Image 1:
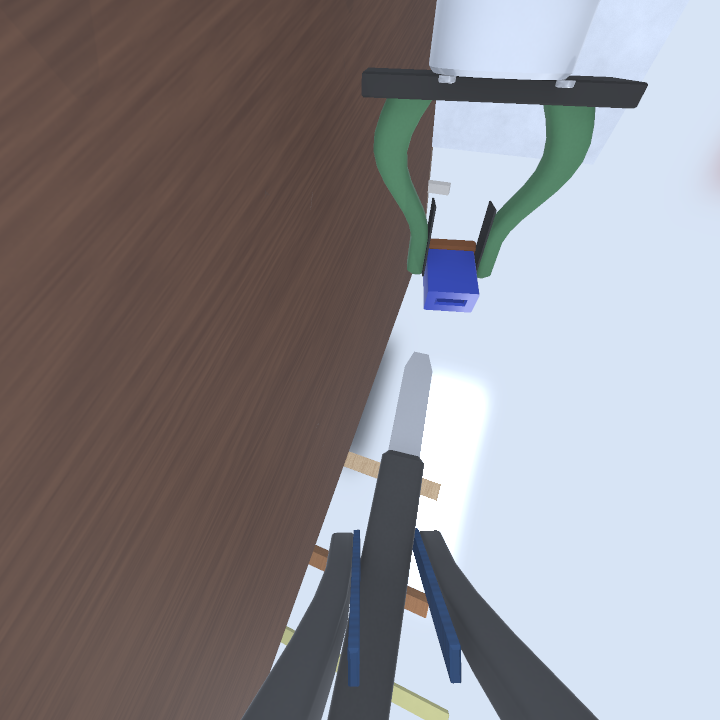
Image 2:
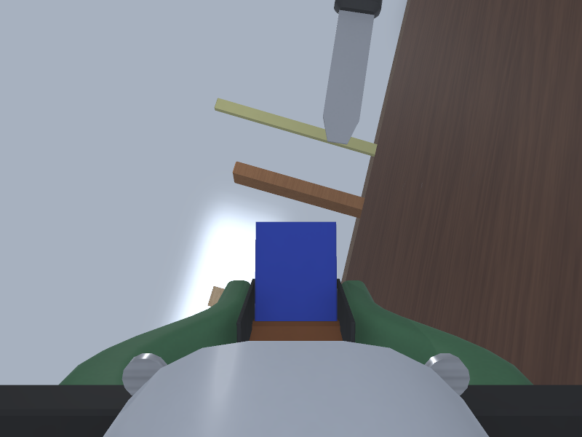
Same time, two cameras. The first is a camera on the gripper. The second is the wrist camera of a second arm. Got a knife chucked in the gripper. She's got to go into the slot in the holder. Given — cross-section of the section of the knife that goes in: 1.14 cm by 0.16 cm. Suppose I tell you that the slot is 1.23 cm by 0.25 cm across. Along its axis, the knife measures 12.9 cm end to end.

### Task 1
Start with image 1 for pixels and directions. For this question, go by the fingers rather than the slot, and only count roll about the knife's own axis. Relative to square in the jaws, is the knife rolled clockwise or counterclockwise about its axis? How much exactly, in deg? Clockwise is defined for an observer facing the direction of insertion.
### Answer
0°

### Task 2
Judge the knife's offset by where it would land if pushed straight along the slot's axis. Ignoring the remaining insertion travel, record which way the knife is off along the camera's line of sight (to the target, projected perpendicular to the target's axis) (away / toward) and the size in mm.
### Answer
Away, 1.2 mm

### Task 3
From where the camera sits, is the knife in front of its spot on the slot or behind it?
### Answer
behind

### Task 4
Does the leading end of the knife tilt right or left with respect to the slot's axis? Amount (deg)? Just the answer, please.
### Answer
9° right

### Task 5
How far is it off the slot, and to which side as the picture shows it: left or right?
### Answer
13.5 mm to the left

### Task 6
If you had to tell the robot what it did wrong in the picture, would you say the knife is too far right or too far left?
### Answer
I'd say it's too far left.
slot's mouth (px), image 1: (450, 302)
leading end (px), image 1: (421, 353)
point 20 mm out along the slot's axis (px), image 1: (453, 338)
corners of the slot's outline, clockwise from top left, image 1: (437, 299), (464, 301), (463, 304), (436, 303)
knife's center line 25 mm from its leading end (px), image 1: (411, 407)
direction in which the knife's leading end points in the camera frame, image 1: [0.23, -0.85, 0.47]
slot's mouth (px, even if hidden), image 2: (295, 223)
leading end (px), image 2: (337, 142)
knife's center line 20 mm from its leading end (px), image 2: (346, 82)
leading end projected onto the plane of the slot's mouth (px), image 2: (338, 225)
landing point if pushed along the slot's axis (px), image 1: (420, 306)
